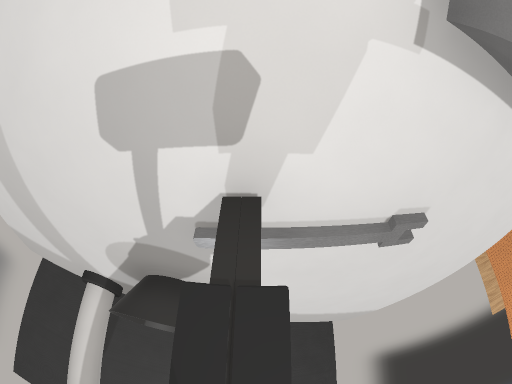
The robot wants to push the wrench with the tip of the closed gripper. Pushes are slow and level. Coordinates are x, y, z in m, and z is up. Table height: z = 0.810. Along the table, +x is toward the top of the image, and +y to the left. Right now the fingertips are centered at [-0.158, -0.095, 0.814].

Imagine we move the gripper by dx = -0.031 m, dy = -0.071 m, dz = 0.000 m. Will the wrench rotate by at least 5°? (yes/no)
no

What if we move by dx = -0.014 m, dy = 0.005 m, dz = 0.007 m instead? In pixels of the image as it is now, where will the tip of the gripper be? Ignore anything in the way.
[234, 230]

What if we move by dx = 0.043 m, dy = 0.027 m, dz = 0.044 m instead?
[141, 224]

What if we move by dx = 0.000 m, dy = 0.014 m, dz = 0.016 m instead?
[214, 228]

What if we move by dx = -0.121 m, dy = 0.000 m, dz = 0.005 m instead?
[248, 282]

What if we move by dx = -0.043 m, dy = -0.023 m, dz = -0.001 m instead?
[277, 243]
